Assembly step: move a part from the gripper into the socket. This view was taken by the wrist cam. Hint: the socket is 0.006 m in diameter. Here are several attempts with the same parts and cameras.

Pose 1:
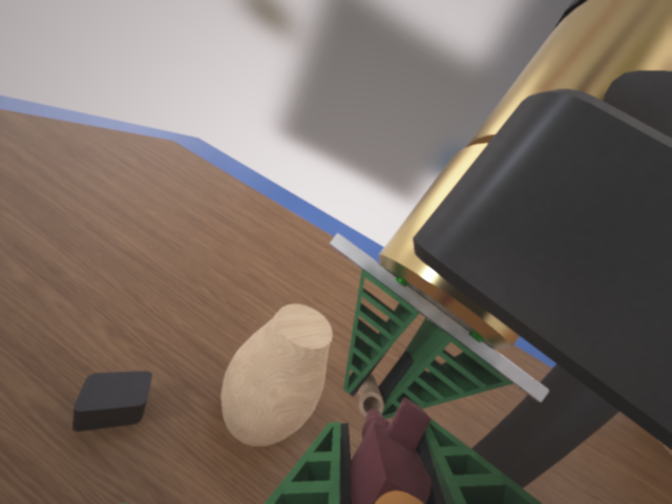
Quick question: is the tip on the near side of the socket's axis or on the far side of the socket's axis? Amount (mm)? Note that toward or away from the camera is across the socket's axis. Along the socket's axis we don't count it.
0 mm
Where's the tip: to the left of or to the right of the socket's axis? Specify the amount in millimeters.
0 mm
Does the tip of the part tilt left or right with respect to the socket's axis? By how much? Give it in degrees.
0.0 deg
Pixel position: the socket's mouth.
[371, 405]
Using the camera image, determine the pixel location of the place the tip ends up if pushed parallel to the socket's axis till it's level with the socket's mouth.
[371, 405]

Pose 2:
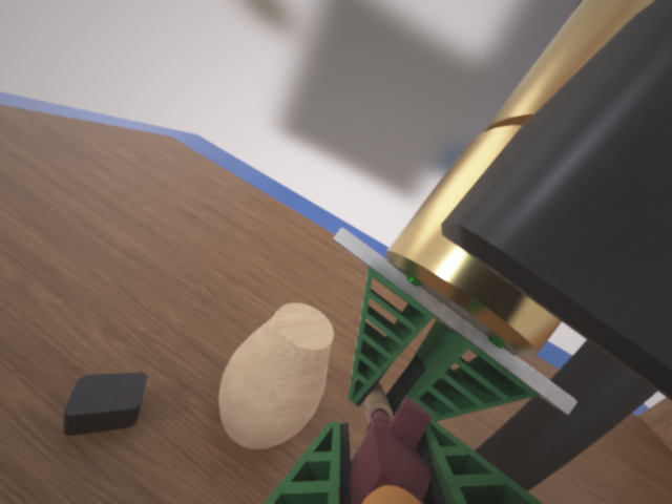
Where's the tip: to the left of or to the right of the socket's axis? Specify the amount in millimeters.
0 mm
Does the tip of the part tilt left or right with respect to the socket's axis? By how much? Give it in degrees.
3.5 deg right
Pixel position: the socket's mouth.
[380, 418]
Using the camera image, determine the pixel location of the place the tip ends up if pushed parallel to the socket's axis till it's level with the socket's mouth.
[380, 418]

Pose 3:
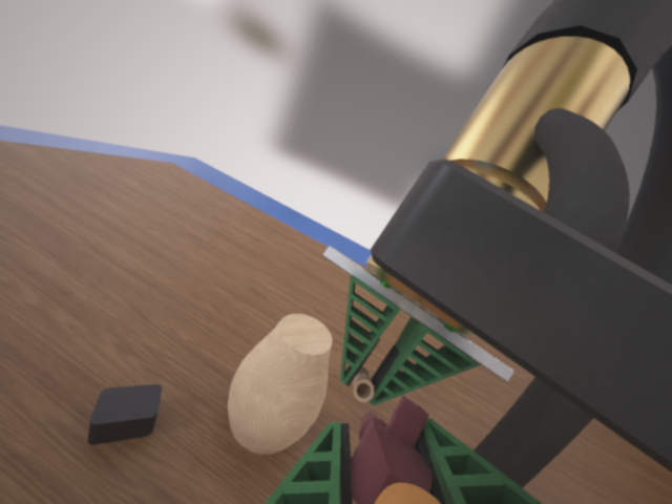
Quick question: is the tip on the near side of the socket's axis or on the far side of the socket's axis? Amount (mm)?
2 mm to the far side
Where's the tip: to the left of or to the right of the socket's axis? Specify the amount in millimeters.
0 mm
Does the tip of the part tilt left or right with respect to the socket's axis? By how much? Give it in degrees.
3.4 deg left
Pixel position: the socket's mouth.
[363, 390]
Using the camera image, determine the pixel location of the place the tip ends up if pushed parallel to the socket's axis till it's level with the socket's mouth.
[364, 394]

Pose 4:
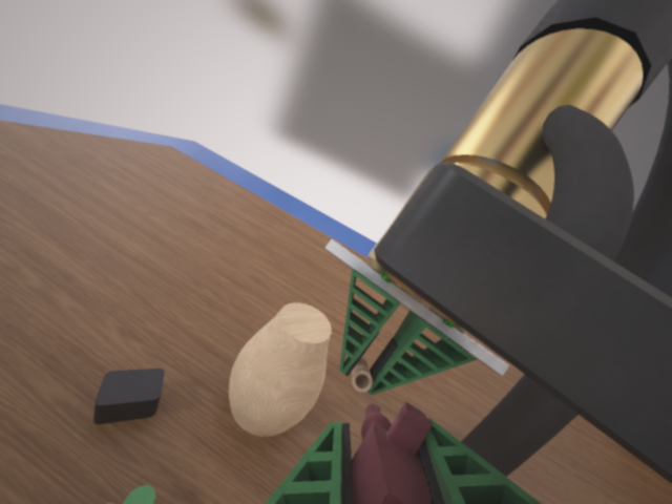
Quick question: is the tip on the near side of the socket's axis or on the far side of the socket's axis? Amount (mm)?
1 mm to the far side
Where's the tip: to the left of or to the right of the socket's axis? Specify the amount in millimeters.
2 mm right
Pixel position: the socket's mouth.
[362, 381]
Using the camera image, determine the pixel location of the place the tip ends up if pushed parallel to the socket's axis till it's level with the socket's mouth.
[366, 383]
